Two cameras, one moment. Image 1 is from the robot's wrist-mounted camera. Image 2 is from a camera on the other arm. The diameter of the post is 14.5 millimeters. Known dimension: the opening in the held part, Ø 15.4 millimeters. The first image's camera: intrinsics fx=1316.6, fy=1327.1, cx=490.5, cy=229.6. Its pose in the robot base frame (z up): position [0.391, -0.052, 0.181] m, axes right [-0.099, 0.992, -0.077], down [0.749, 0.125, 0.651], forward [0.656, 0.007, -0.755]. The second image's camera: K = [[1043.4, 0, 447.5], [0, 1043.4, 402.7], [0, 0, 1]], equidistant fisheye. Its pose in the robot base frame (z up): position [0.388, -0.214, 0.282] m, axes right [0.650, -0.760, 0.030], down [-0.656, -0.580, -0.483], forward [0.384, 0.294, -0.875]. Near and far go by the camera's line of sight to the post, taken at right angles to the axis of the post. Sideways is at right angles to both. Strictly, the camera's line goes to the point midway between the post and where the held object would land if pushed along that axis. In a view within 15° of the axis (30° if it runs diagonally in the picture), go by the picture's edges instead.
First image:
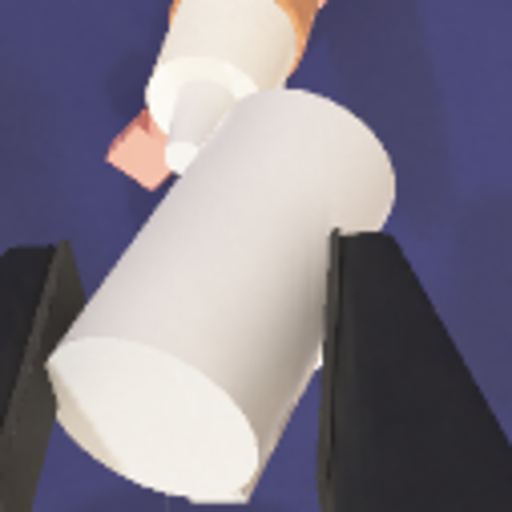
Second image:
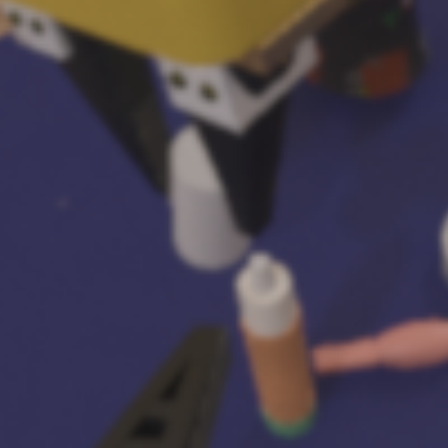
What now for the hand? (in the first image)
Swing the held part's rear end 10° right and 5° to the near side, pivoting on its leading end. Shift the held part 11.7 mm left and 6.8 mm to the far side. Then guide it straight on.
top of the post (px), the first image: [185, 159]
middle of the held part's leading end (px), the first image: [306, 165]
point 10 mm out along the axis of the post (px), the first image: [159, 222]
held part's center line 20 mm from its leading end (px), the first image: [223, 301]
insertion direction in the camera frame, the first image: [0.08, -0.65, 0.75]
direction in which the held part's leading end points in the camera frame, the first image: [0.27, -0.64, 0.72]
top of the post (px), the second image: [259, 261]
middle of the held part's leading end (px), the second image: [212, 235]
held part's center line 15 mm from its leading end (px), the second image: [213, 202]
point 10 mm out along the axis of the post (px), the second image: [254, 236]
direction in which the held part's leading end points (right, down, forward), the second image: [-0.20, 0.38, 0.90]
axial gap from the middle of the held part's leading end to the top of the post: 2.6 mm
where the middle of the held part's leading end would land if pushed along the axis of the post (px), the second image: [214, 242]
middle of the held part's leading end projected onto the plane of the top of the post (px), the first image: [311, 150]
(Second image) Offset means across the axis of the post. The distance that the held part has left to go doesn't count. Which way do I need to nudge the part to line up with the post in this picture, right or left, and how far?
Right, 9.9 mm
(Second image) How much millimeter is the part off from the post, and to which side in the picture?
9.9 mm to the left
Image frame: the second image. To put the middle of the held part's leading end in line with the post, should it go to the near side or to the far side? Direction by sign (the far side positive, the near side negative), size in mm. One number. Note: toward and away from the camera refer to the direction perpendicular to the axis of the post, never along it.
-9.2
